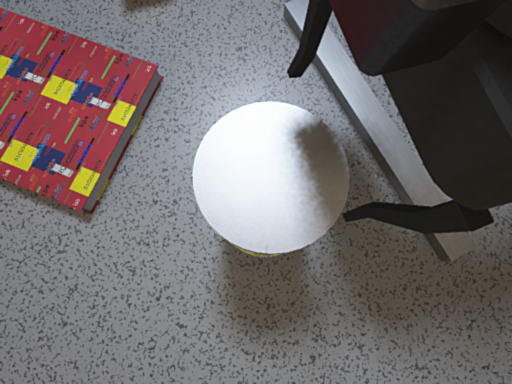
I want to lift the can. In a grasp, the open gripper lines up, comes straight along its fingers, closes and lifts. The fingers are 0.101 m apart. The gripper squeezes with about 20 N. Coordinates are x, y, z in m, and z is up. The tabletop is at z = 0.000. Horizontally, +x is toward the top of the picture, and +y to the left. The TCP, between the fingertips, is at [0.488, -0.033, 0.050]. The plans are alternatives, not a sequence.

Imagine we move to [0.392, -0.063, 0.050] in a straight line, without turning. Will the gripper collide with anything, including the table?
No.

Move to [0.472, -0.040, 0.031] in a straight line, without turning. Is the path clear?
Yes

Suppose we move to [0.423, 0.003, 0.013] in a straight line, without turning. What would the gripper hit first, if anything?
The can

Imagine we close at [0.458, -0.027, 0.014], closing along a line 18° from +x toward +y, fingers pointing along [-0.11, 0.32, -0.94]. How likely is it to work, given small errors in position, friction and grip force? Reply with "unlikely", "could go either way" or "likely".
unlikely

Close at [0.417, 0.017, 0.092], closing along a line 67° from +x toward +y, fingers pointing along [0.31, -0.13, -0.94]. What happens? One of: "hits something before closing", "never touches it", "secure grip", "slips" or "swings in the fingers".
slips

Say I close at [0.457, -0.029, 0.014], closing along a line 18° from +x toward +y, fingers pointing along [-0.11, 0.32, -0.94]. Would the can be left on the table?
Yes.

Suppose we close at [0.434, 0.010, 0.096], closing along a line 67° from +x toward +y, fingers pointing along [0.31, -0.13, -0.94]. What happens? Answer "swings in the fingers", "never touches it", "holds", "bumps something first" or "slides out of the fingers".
holds

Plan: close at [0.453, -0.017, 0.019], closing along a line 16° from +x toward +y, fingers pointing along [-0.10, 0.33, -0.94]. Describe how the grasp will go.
The body of the gripper hits the can on the way in.

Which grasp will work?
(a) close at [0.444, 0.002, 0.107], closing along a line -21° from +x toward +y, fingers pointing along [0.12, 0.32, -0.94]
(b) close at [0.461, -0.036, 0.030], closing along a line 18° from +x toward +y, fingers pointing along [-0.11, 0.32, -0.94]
(a)

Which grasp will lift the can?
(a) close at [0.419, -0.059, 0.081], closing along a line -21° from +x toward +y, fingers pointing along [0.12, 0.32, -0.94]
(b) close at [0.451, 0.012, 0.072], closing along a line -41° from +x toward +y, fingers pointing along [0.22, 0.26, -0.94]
(b)

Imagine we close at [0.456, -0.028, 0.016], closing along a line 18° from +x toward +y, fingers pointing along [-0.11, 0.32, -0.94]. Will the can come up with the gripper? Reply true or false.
false

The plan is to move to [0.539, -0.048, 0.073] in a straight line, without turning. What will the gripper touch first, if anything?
Nothing
